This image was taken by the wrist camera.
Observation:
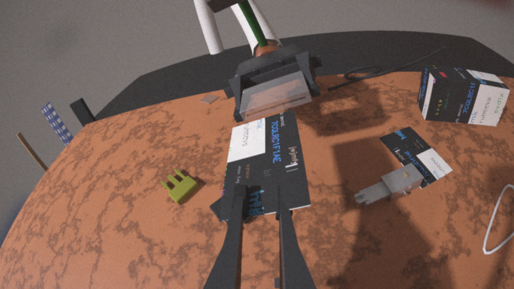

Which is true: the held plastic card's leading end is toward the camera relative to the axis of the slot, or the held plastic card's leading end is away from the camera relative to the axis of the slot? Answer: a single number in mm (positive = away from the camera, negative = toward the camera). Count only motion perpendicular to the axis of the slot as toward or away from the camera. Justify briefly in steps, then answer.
Tip at (262, 118), slot at (275, 106)
Gap along the axis ≈ 18.6 mm
Pushed straight in, it lands at (262, 106)
Its miss has a component of 0.8 px toward the camera
Scale that way ≈ 0.94 px/mm
Offset = 0.8 / 0.94 = 0.9 mm
=> -0.9
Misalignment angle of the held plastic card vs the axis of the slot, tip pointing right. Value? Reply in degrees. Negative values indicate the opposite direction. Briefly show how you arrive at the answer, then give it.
Tip at (262, 118)
50 mm back along its center line: (262, 165)
If it were straight, that would be at (262, 165)
The difference has a component of 0.1 px right
At about 1.55 px/mm, that's 0.1 / 1.55 = 0.1 mm
Its back end leans asin(0.1 / 50) = 0° that way
=> 0
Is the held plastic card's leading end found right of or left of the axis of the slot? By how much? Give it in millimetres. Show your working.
Tip at (262, 118), slot at (275, 106)
Gap along the axis ≈ 18.6 mm
Pushed straight in, it lands at (262, 106)
Its miss has a component of 12.8 px left
Scale that way ≈ 1.13 px/mm
Offset = 12.8 / 1.13 = 11.3 mm
=> left, 11.3 mm
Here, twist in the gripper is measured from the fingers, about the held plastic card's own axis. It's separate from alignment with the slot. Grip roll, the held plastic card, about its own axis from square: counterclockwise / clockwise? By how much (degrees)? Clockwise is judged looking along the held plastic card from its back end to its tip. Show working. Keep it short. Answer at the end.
Across its tip, its midline runs from (234, 127) to (292, 109)
Square in the fingers, that would run from (231, 118) to (293, 119)
So it's rolled about 22° counterclockwise
=> counterclockwise, 22°
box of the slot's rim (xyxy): [246, 96, 306, 117]
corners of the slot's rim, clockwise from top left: (246, 114), (305, 96), (306, 98), (247, 117)
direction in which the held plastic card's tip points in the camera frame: [0.02, -0.70, 0.72]
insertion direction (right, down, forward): [0.02, -0.69, 0.72]
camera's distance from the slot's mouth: 19.0 cm
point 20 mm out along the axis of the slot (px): (276, 120)
